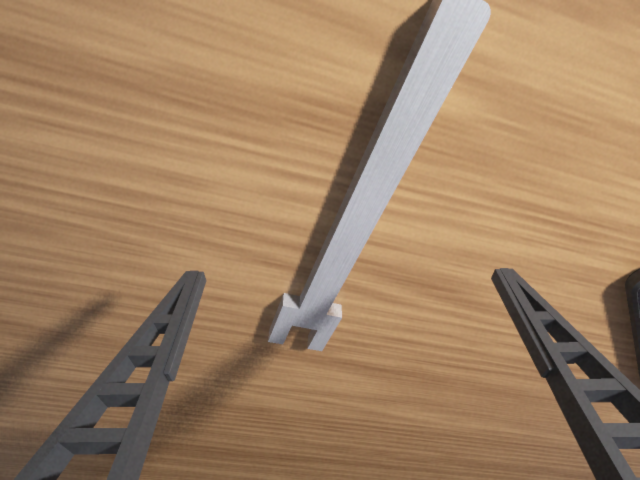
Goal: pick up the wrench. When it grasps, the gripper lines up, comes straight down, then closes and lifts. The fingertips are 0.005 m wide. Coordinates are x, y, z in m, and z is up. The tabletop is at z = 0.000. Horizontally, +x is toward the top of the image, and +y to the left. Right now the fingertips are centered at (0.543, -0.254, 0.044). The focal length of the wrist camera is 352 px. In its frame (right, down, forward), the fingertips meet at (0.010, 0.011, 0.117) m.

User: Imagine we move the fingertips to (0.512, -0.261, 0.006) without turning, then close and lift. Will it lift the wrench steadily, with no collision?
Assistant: Yes
